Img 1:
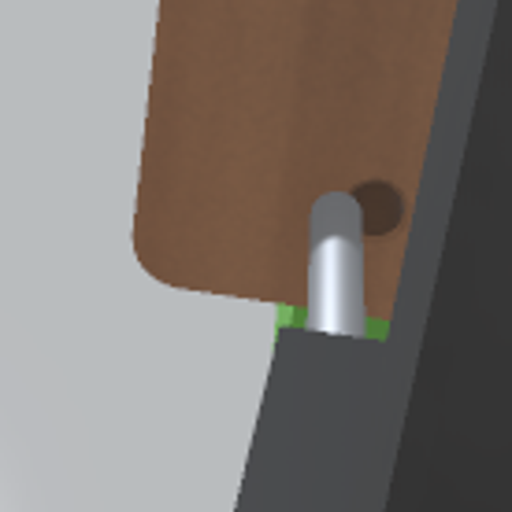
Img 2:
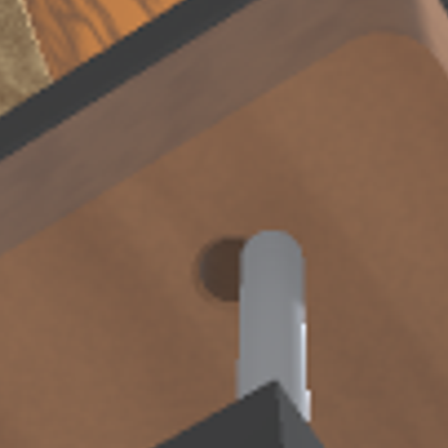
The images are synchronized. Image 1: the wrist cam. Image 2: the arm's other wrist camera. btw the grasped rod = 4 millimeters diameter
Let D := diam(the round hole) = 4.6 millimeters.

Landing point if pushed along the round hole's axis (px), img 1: (336, 207)
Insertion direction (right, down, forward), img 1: [0.00, -0.53, 0.85]
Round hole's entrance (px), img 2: (233, 273)
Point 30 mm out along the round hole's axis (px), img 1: (383, 395)
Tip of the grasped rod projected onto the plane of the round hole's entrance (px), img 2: (272, 249)
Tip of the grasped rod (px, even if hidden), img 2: (272, 255)
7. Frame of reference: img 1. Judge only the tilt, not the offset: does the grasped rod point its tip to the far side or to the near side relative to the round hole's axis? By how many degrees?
0°
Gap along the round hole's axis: 1.0 mm
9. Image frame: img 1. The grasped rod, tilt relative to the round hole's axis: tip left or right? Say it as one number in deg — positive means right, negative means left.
0
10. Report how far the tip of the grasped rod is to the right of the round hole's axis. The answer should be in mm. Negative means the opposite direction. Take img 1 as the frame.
-3.1
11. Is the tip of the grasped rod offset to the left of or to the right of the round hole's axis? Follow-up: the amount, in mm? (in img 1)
Left, 3.1 mm
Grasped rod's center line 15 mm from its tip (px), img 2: (272, 355)
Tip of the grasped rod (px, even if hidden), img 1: (336, 212)
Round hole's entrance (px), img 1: (375, 211)
